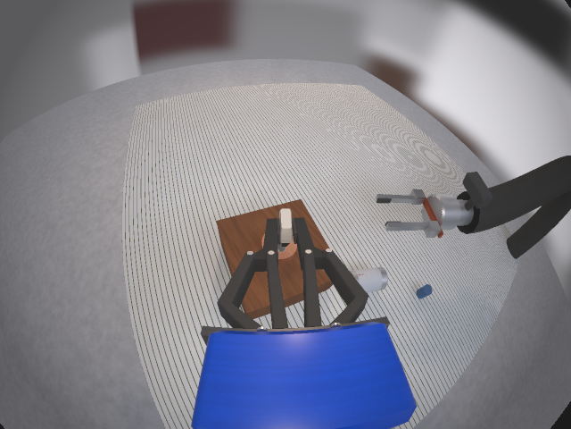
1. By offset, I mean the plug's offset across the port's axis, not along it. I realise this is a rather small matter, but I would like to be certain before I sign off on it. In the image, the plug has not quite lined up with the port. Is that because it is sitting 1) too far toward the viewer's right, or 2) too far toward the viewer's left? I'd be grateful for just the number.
1
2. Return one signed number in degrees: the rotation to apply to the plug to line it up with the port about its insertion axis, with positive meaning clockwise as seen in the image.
-22
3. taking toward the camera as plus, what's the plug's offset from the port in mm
+6.4 mm
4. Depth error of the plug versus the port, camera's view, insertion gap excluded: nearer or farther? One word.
nearer
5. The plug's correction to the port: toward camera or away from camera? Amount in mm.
Away from camera, 6.4 mm.
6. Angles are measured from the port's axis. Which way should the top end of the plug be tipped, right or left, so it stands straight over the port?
It should be tipped right.
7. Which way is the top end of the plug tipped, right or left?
It's tipped left.
